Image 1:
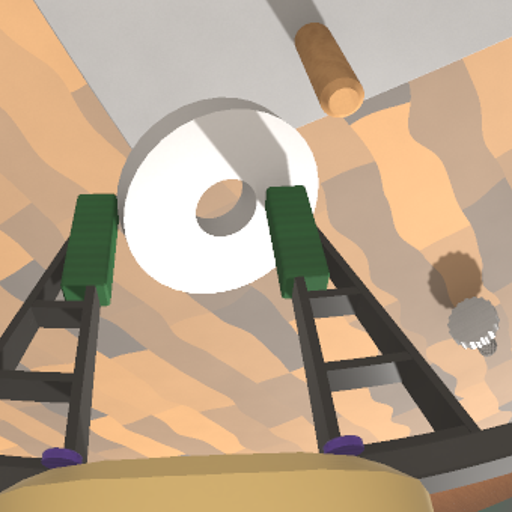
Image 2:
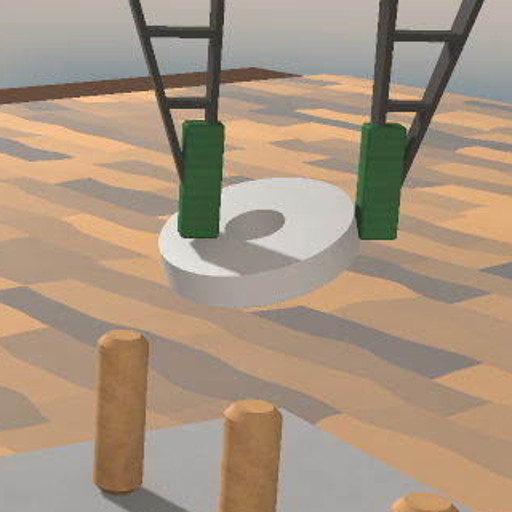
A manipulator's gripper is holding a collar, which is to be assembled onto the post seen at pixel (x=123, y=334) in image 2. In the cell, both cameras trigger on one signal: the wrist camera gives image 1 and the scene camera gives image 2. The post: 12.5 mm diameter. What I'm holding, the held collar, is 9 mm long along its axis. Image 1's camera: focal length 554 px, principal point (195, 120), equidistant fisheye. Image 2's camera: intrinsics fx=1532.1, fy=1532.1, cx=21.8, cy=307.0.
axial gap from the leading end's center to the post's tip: 16 mm

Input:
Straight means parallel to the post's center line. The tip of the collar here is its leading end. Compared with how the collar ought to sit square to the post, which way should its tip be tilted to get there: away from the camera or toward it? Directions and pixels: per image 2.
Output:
Toward it

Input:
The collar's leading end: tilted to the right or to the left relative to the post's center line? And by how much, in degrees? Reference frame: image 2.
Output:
right, 13.9 deg

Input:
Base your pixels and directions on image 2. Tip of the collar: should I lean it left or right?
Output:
Left.

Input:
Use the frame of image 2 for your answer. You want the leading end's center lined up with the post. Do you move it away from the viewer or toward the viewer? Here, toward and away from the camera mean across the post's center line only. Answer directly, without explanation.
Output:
toward
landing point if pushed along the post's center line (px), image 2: (257, 318)
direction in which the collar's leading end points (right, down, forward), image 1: [-0.30, -0.32, 0.90]
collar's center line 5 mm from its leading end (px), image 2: (257, 239)
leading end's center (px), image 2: (261, 256)
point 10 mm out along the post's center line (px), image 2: (125, 295)
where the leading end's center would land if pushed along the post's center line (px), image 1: (210, 152)
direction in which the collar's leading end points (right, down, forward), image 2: [0.25, 0.84, 0.48]
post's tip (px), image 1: (344, 101)
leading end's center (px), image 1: (213, 191)
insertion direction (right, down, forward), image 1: [-0.03, -0.54, 0.84]
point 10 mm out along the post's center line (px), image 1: (354, 122)
